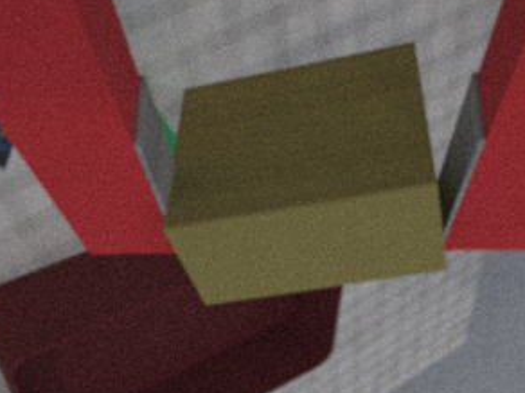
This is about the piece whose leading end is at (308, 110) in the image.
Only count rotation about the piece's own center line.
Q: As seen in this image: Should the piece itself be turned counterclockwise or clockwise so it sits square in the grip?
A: Clockwise
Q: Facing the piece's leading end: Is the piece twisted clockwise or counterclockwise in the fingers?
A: Clockwise
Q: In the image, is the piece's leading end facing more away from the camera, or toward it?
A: Away
